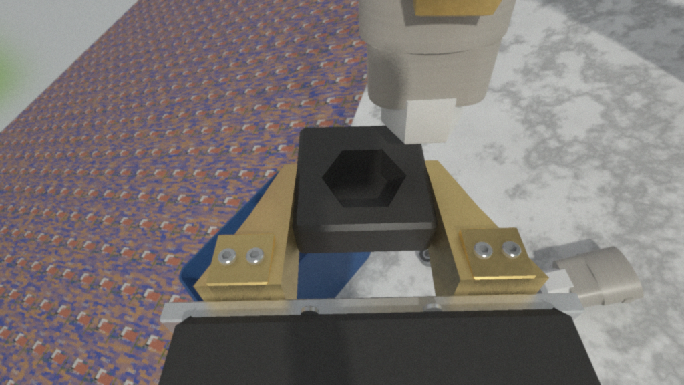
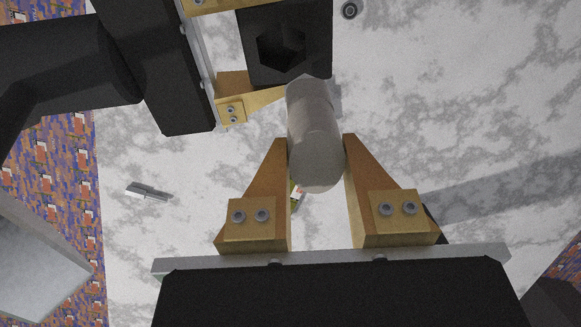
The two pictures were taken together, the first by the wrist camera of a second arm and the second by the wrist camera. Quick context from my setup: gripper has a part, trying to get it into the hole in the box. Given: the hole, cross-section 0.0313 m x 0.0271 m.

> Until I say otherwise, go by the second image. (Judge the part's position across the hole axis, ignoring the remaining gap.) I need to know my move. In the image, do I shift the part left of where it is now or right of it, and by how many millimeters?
Left of it, 11.8 mm
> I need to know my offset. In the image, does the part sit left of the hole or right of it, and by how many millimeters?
Right of it, 11.8 mm
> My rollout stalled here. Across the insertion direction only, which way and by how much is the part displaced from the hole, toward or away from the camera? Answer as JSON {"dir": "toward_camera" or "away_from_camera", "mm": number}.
{"dir": "away_from_camera", "mm": 19.7}
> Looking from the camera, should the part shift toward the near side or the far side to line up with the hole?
Near side
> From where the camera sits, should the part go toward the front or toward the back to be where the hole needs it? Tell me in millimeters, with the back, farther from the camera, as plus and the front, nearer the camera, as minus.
-19.7 mm
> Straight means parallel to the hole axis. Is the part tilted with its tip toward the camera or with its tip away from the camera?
It's tilted 2° with its tip away from the camera.
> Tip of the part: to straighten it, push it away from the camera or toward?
Toward
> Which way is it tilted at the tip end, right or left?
left
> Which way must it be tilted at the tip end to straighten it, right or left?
right
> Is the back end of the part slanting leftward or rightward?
It slants rightward.
